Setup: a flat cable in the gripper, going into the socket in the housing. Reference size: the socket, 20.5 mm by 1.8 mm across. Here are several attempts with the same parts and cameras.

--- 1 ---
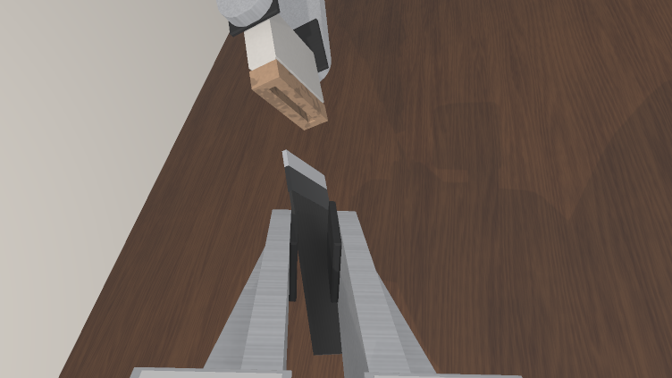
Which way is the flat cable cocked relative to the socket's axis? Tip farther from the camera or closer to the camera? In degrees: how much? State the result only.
1 degree farther

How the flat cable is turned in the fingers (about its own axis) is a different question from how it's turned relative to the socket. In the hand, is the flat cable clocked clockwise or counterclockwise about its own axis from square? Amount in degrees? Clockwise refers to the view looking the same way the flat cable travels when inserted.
30 degrees counterclockwise

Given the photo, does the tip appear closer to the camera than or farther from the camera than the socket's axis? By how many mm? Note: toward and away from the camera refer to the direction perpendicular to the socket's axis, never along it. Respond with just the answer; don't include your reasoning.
4.1 mm farther

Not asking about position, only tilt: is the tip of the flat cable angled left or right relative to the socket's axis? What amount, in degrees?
0 degrees

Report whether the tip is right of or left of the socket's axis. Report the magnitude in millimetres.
0.3 mm right

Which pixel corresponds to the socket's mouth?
(293, 106)

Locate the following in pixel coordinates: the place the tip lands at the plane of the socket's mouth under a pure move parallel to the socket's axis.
(295, 114)

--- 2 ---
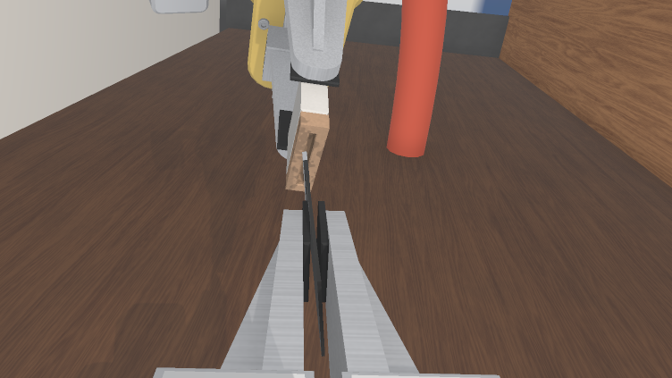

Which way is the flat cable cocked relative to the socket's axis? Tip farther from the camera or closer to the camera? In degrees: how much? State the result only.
16 degrees farther

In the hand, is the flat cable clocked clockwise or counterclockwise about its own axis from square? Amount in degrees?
5 degrees counterclockwise

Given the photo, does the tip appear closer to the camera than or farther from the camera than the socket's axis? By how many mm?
0.1 mm farther

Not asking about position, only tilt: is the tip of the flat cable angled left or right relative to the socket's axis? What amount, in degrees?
4 degrees left

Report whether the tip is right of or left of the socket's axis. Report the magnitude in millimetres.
0.2 mm right

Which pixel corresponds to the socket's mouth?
(305, 161)

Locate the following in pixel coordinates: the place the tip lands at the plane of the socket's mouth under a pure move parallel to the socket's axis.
(306, 161)
